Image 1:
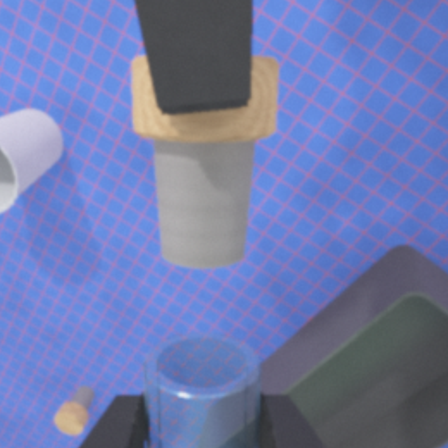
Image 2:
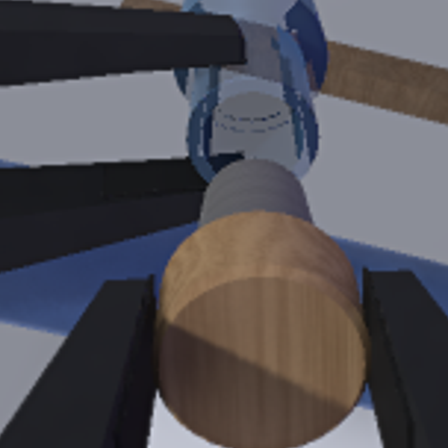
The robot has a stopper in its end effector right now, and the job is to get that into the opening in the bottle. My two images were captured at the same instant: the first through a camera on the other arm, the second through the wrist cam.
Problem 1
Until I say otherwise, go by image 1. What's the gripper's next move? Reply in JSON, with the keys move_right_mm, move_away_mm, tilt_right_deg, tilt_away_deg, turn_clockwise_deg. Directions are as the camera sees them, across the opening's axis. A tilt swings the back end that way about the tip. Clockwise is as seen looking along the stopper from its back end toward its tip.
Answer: {"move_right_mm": -0.2, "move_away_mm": 0.0, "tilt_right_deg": -1, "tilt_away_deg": 0, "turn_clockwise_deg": 0}
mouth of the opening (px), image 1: x=202, y=360
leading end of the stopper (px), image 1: x=203, y=253
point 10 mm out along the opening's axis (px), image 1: x=202, y=318
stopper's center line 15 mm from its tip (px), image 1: x=203, y=180
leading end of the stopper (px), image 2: x=255, y=205
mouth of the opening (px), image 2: x=252, y=139
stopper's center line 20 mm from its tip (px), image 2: x=258, y=279
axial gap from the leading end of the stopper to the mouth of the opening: 24.2 mm
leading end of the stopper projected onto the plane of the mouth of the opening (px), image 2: x=252, y=140
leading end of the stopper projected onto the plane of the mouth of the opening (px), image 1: x=203, y=360
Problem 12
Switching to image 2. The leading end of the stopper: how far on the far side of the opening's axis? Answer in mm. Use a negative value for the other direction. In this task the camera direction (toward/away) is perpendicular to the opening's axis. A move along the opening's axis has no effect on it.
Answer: 0.2
